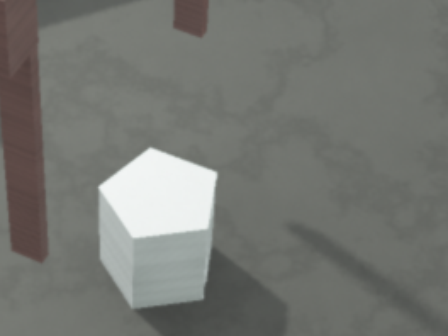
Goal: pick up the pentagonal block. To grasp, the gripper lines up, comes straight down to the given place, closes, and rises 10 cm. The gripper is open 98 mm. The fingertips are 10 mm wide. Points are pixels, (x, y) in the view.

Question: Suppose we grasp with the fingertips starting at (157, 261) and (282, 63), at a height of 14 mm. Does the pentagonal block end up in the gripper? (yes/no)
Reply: no
